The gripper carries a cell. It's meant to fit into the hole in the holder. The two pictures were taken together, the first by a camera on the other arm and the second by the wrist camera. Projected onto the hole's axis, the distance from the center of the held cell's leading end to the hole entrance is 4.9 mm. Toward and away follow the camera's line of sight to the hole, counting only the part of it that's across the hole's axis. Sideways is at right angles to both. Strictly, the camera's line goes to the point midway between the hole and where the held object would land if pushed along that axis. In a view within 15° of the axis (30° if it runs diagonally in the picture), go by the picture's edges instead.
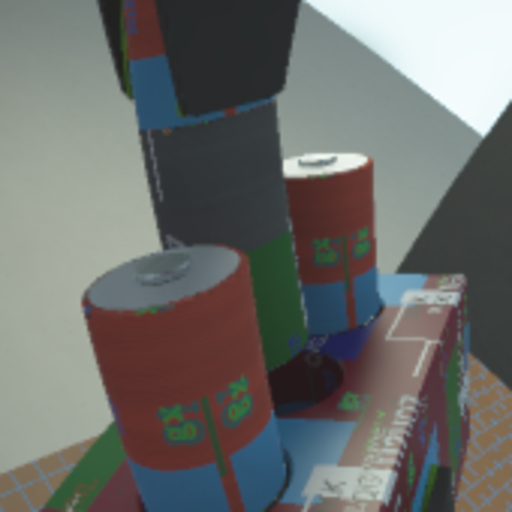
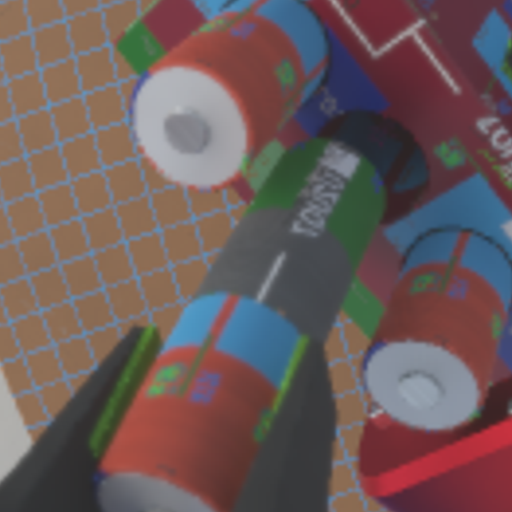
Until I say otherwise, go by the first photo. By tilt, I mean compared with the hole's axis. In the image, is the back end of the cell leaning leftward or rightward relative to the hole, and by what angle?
Leftward, 3°
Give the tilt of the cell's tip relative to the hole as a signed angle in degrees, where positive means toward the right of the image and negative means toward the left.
+3°
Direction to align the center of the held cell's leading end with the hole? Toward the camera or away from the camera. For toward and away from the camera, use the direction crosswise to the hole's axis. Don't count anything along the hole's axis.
toward
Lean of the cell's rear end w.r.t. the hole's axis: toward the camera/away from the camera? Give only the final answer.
toward
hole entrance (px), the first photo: [279, 378]
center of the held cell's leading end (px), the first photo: [250, 346]
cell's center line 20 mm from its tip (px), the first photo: [226, 235]
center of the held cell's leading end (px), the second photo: [329, 189]
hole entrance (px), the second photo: [367, 169]
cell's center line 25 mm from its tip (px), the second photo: [279, 282]
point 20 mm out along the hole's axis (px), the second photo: [329, 230]
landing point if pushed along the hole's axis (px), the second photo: [338, 175]
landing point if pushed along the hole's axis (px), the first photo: [255, 372]
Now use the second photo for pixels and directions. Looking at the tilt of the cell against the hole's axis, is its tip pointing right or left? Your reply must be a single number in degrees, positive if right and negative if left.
-3
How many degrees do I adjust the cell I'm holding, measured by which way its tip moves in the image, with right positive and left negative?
3°
